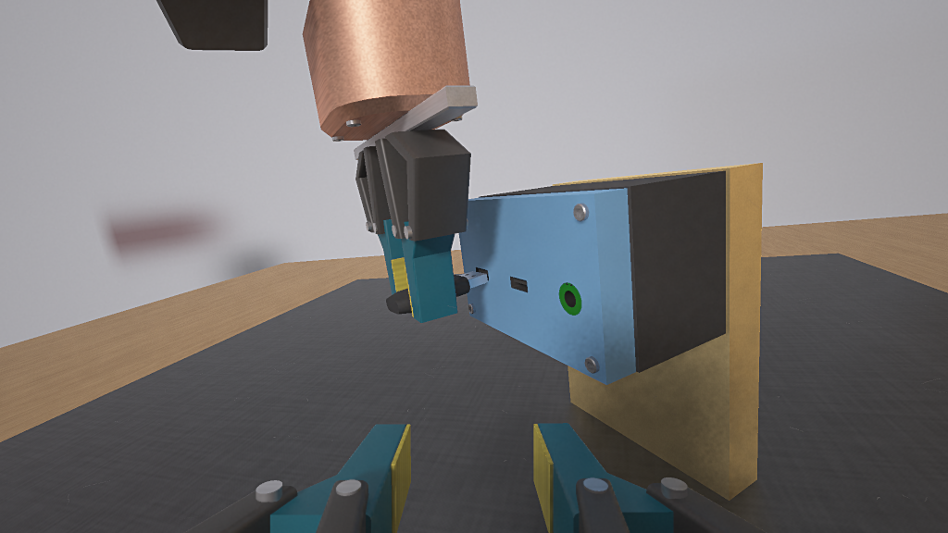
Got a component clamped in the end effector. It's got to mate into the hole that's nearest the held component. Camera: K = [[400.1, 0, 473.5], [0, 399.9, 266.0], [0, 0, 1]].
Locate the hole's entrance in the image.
(482, 273)

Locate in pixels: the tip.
(480, 276)

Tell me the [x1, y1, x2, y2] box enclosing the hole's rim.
[475, 267, 489, 280]

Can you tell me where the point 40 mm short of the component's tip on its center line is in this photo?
(408, 300)

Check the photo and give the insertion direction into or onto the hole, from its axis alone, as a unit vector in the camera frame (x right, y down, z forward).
[0.88, -0.20, 0.43]

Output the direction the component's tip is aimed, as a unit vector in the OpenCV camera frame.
[0.79, -0.25, 0.55]

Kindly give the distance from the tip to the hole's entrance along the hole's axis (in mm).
1 mm

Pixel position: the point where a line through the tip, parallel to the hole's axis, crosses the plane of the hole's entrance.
(482, 276)

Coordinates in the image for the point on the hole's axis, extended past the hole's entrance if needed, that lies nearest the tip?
(480, 274)

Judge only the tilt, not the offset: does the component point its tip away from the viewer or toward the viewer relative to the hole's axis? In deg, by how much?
away, 8 deg

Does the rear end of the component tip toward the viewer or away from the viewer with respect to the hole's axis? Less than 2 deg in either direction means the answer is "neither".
toward

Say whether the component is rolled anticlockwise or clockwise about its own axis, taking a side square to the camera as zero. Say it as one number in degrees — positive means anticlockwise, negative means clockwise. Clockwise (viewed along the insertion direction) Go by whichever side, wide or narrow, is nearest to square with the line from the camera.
-17

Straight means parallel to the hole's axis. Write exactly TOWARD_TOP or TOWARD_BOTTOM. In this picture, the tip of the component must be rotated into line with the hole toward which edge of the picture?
TOWARD_BOTTOM
